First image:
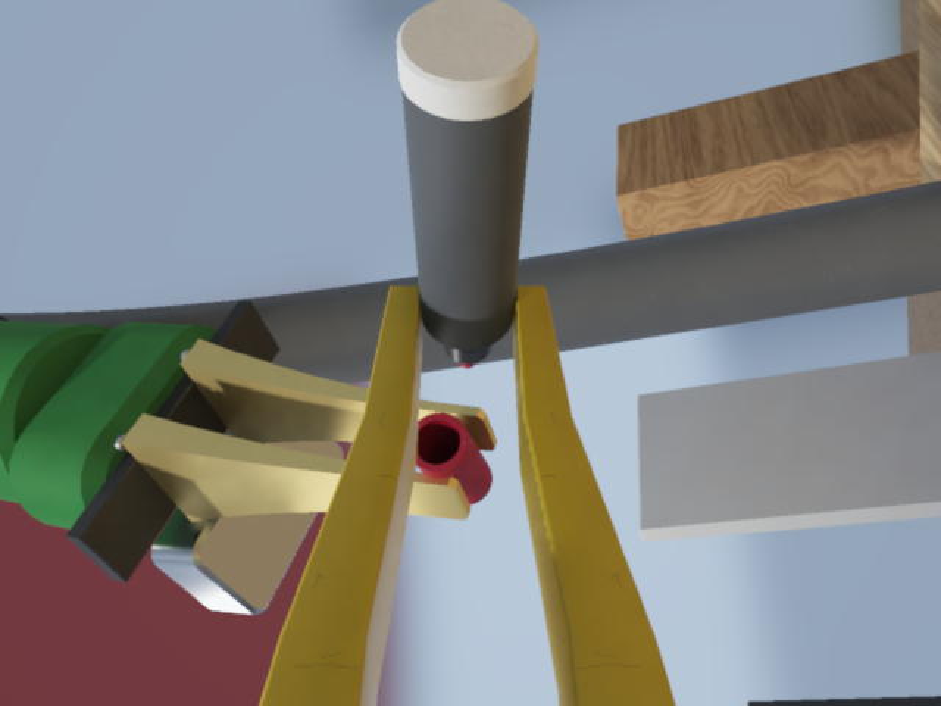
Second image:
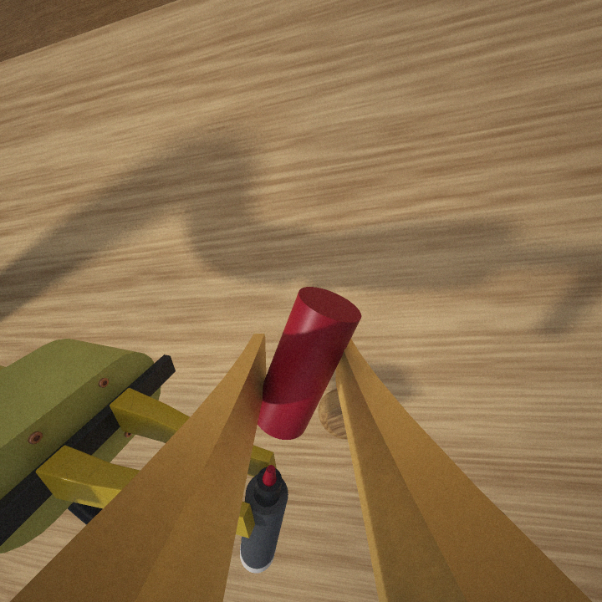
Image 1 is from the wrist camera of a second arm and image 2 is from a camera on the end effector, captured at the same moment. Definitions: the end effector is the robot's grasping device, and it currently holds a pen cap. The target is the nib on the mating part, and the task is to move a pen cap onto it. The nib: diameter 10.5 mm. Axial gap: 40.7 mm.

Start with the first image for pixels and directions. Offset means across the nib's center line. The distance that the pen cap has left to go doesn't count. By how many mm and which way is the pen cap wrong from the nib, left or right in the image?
7.2 mm left
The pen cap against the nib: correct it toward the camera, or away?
toward the camera
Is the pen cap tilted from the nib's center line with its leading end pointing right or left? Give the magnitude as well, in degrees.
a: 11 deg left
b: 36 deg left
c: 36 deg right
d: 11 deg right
a
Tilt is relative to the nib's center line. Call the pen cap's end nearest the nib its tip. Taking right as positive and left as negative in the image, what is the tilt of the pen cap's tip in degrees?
-11°
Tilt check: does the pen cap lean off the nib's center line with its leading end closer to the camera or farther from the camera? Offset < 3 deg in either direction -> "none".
Closer
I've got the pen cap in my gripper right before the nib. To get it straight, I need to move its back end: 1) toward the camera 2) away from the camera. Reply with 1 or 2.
1
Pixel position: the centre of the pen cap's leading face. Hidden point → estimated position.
(437, 441)
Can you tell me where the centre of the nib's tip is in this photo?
(467, 362)
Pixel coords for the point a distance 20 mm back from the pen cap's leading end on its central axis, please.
(454, 463)
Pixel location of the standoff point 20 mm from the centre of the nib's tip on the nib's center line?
(467, 409)
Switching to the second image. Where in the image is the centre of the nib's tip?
(271, 469)
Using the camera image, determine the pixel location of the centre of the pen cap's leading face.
(280, 416)
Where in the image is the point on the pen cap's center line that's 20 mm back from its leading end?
(305, 359)
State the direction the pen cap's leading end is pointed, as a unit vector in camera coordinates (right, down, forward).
[-0.34, 0.85, 0.40]
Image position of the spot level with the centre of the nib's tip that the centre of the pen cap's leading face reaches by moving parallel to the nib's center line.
(267, 491)
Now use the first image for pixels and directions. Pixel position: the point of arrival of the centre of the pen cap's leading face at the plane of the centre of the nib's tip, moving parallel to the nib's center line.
(431, 353)
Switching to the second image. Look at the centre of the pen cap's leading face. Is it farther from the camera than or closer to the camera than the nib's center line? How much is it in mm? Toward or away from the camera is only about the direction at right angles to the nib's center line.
7.6 mm closer
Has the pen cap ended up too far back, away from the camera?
No
